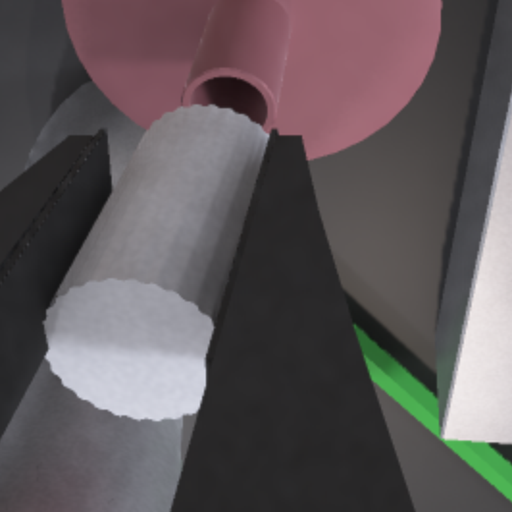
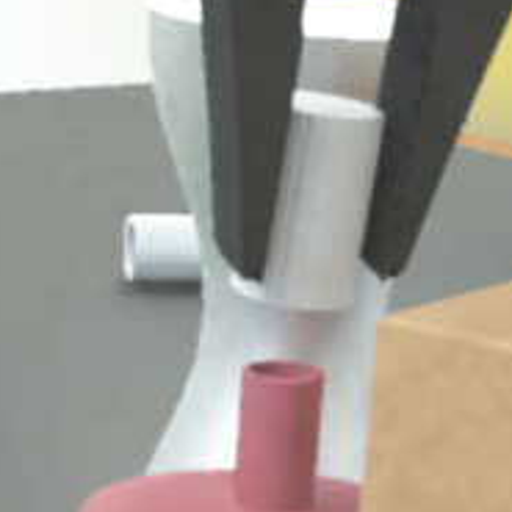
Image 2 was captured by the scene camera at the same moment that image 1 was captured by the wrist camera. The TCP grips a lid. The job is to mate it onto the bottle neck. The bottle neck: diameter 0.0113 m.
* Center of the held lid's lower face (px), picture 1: (211, 167)
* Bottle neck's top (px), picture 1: (228, 109)
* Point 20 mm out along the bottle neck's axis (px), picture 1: (196, 230)
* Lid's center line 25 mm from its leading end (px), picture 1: (135, 350)
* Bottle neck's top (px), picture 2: (283, 370)
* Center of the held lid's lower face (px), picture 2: (290, 293)
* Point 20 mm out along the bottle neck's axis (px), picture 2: (295, 222)
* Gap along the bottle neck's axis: 10.5 mm
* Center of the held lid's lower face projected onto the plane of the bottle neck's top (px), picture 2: (284, 370)
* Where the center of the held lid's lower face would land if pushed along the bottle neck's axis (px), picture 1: (227, 109)
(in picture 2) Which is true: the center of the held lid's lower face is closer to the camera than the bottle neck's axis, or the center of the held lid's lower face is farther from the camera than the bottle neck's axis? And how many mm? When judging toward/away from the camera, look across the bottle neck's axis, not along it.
Farther, 0.1 mm
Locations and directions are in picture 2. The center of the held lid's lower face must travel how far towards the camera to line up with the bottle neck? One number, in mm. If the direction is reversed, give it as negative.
0.1
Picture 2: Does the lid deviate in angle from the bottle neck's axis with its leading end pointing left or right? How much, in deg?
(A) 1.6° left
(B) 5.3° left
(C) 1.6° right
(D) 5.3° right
B
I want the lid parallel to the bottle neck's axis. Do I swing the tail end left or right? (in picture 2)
Left
